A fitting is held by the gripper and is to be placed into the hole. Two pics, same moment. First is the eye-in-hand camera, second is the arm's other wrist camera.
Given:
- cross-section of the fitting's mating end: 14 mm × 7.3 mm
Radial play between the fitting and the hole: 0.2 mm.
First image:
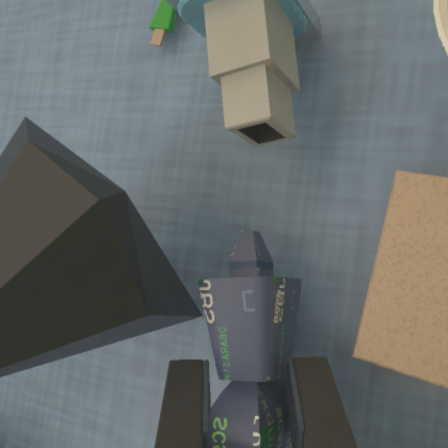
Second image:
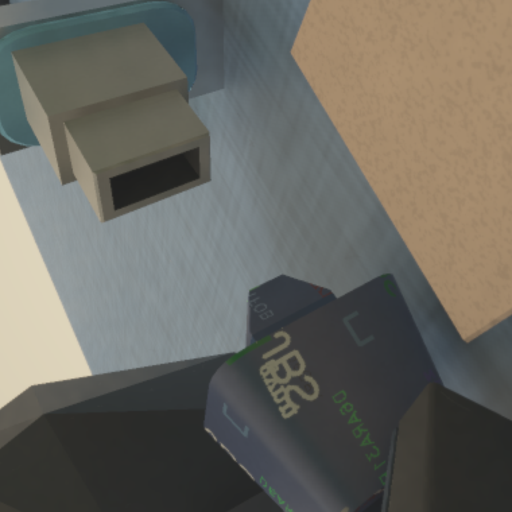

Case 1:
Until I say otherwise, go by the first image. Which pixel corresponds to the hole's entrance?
(262, 133)
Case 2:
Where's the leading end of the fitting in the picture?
(250, 231)
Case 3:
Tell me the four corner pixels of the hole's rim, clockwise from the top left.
(236, 129), (265, 122), (285, 137), (258, 144)
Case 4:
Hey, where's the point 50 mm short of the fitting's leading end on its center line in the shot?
(258, 431)
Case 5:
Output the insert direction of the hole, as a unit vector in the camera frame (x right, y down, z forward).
[-0.07, -0.98, 0.19]
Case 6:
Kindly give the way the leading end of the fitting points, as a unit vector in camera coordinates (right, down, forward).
[-0.02, -0.99, 0.16]
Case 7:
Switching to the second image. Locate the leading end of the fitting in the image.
(265, 287)
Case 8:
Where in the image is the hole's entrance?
(157, 178)
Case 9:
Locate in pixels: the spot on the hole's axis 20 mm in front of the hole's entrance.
(212, 261)
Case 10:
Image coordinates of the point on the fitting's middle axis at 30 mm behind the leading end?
(371, 446)
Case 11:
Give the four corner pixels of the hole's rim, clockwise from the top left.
(109, 178), (199, 146), (200, 178), (114, 211)
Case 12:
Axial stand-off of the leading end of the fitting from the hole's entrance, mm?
23.1 mm
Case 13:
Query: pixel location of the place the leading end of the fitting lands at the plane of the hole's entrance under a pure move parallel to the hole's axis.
(201, 196)
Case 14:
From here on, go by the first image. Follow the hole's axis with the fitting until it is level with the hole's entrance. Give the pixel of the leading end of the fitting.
(242, 147)
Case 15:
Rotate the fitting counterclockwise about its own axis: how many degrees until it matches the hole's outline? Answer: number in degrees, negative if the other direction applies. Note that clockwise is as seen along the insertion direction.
+4
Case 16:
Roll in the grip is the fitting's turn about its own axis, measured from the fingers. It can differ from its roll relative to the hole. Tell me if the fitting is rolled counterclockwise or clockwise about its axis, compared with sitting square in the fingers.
Counterclockwise
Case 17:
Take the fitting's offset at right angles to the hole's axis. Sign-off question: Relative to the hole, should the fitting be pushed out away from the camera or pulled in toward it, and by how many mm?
In toward the camera, 9.9 mm
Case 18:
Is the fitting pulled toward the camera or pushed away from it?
pushed
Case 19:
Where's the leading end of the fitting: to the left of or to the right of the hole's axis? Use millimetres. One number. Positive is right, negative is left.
-5.3
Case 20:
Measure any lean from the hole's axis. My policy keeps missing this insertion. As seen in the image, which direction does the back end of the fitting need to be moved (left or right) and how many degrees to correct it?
Right, 3 degrees
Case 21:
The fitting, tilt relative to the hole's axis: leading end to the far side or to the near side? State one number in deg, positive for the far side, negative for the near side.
-1
